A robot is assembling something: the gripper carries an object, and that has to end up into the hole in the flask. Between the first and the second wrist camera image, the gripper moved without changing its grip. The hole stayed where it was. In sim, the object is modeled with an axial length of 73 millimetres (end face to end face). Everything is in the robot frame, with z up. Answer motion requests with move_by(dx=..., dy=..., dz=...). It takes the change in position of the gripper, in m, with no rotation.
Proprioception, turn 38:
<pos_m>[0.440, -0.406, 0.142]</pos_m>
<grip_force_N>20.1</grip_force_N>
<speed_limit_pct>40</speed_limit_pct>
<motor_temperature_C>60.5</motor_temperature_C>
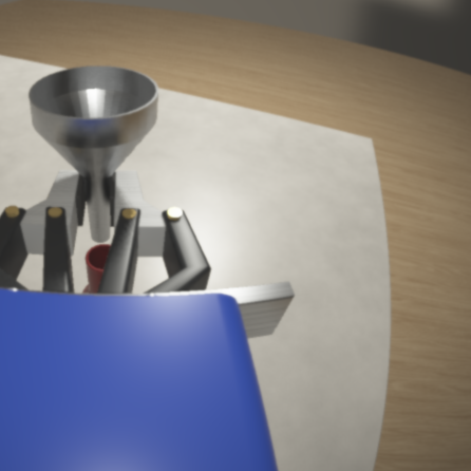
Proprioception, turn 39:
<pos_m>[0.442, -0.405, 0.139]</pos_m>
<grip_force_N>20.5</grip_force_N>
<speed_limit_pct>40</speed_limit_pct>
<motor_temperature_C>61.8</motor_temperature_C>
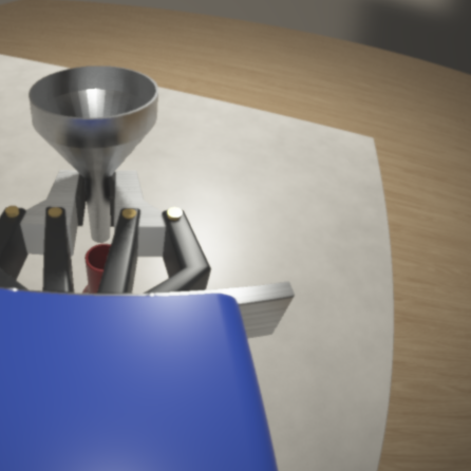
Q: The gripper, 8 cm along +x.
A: move_by(dx=0.080, dy=0.000, dz=0.000)
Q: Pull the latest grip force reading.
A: 20.5 N
